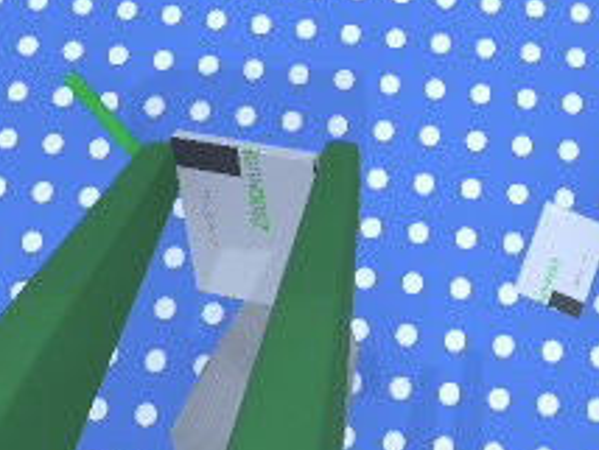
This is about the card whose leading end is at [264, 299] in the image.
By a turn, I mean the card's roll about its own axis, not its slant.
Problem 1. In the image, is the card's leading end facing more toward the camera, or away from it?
away

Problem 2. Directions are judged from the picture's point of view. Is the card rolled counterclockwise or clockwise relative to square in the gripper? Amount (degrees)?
clockwise, 14 degrees
